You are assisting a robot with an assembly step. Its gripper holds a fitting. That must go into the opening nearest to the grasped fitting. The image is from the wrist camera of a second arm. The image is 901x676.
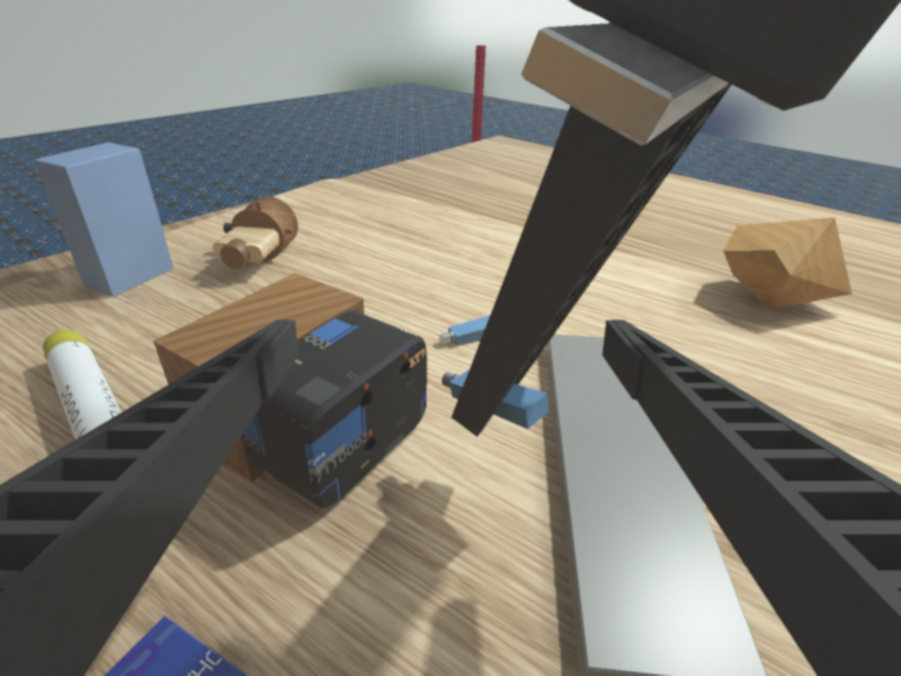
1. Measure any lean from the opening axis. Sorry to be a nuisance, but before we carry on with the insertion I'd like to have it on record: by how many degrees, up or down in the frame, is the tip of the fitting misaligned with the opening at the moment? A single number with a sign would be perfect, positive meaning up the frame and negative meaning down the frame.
-3°

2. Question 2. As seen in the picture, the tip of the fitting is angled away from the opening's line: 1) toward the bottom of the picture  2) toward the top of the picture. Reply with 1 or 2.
1

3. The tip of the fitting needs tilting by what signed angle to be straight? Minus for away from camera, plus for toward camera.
+16°

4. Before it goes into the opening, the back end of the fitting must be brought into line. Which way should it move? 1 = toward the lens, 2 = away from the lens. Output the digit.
2

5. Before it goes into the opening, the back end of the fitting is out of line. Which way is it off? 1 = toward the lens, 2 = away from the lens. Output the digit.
1

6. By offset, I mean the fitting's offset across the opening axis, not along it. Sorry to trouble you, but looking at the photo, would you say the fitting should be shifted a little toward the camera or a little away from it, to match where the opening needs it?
toward

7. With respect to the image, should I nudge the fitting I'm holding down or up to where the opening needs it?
down

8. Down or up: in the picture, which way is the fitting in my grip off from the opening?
up

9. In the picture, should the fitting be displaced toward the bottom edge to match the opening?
Yes
